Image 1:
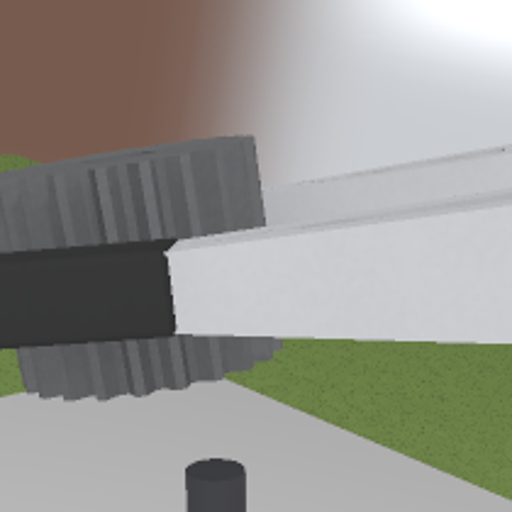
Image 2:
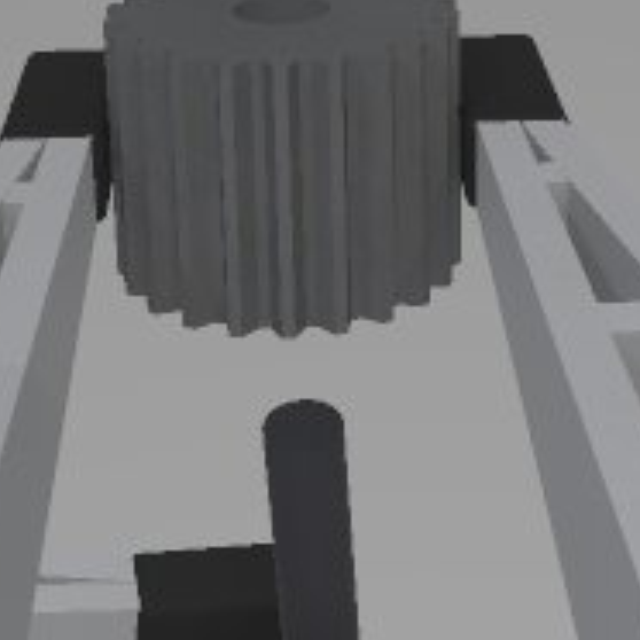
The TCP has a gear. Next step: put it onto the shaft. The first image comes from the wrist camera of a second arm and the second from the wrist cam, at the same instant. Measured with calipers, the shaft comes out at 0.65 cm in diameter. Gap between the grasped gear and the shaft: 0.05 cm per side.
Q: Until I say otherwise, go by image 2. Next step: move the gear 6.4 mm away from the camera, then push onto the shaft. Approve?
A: Not yet. That move goes the wrong way. Swing the gear's rear end 3° left and 8° towards the camera, pivoting on its leading end. Move the gear 6.4 mm towards the camera. Then push it straight on.
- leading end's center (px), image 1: [153, 362]
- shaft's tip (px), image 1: [215, 469]
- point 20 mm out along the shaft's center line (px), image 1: [211, 286]
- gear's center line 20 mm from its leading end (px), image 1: [118, 165]
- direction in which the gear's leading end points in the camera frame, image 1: [0.14, 0.92, 0.36]
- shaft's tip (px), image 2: [302, 426]
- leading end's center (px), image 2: [289, 256]
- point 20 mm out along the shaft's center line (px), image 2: [284, 212]
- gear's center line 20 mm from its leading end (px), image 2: [281, 19]
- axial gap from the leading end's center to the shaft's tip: 11.8 mm
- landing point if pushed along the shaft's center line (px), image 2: [299, 375]
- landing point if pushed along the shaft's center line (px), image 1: [157, 467]
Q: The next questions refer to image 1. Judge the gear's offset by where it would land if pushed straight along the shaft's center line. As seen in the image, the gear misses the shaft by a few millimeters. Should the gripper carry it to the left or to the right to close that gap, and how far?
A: To the right, 6.3 mm
